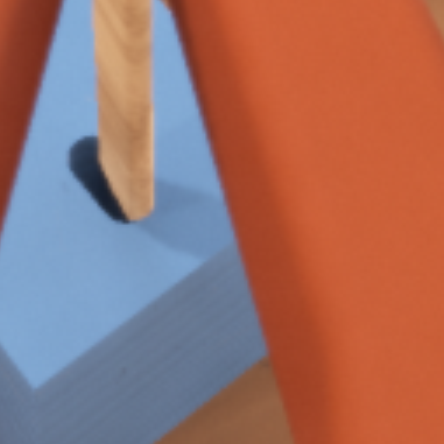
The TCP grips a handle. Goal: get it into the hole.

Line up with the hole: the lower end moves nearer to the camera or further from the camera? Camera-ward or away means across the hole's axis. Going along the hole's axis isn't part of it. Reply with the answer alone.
Further

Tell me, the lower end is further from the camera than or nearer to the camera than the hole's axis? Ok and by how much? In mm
Nearer, 2.7 mm

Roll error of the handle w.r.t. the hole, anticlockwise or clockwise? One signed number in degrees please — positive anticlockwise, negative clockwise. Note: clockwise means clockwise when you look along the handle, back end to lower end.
-11

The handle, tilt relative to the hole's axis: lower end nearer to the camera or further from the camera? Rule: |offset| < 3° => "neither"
neither

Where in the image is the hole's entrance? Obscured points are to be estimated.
x=108, y=178

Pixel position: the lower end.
x=126, y=198

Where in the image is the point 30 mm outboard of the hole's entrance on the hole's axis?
x=106, y=29

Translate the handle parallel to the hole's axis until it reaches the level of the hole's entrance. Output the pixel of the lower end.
x=126, y=202

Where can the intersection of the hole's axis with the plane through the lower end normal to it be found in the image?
x=108, y=174
